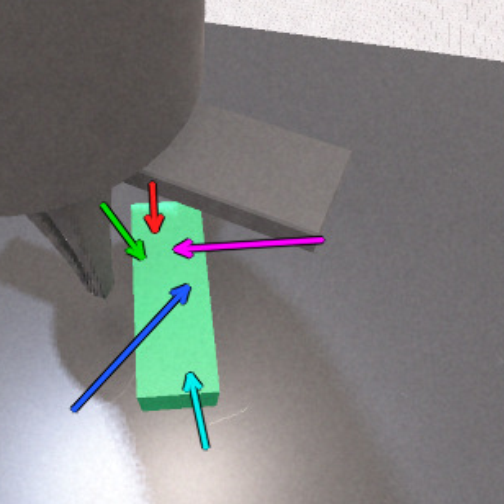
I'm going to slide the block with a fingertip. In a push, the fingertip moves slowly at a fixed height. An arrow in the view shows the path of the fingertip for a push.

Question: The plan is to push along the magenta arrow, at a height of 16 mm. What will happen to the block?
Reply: It slides, and turns counterclockwise by about 20° (seen from above).
